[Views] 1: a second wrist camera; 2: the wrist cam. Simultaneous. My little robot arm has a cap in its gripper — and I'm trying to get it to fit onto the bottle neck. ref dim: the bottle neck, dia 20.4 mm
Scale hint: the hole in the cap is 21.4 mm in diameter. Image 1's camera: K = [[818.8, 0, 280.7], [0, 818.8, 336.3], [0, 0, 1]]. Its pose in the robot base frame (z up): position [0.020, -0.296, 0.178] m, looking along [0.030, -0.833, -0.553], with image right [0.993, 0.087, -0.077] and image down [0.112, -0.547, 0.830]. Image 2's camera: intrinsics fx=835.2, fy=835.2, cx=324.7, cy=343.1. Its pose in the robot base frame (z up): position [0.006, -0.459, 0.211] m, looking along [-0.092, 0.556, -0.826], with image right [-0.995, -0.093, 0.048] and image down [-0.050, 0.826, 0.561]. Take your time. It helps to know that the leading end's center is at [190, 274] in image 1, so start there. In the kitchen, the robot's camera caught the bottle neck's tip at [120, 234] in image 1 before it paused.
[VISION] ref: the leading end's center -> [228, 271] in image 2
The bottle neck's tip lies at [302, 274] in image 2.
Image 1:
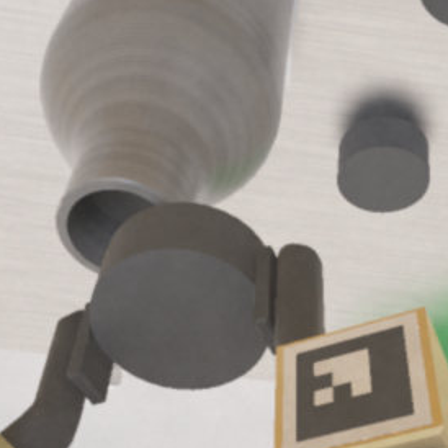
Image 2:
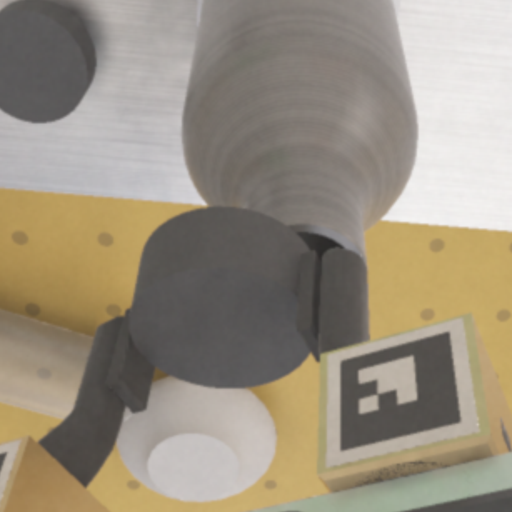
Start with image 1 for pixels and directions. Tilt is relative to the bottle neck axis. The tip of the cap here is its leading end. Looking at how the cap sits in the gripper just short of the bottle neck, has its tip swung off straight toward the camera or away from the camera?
Its tip has swung 5.5° away from the camera.
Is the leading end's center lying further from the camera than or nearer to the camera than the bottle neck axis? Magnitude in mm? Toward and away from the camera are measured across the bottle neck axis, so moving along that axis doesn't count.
further, 1 mm
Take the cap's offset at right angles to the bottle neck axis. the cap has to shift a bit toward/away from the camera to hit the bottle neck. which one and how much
toward, 1 mm
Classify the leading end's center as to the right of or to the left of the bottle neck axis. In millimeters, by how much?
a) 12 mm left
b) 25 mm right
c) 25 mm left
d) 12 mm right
d
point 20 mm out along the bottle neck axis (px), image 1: [92, 325]
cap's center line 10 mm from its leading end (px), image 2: [224, 321]
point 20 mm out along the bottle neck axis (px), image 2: [304, 367]
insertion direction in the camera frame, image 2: [-0.03, -0.70, 0.71]
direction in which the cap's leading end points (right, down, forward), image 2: [-0.01, -0.77, 0.64]
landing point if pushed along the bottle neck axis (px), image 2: [230, 255]
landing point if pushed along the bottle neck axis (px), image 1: [194, 257]
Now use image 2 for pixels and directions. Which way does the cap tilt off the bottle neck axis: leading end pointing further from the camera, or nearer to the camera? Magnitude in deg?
nearer, 5.4°
